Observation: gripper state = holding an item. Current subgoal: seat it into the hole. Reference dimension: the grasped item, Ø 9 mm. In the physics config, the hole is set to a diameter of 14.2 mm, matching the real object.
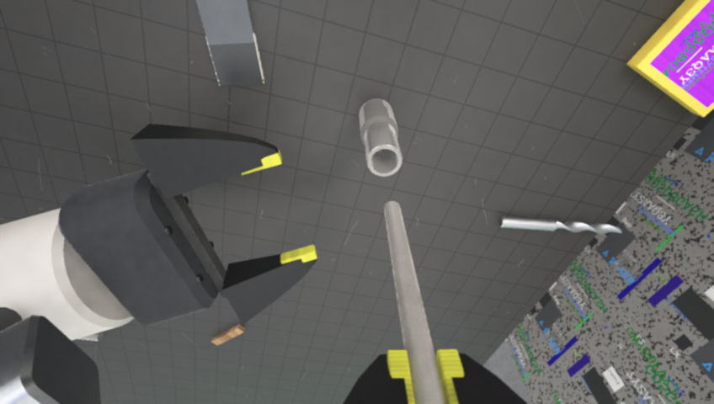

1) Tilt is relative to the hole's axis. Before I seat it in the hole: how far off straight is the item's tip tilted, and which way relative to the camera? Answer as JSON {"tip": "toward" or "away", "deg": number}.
{"tip": "away", "deg": 6}

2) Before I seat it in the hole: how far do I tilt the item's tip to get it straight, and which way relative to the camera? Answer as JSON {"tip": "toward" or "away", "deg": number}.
{"tip": "toward", "deg": 6}

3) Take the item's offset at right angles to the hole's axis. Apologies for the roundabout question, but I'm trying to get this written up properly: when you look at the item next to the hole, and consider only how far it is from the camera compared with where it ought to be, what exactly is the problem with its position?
It's too far from the camera
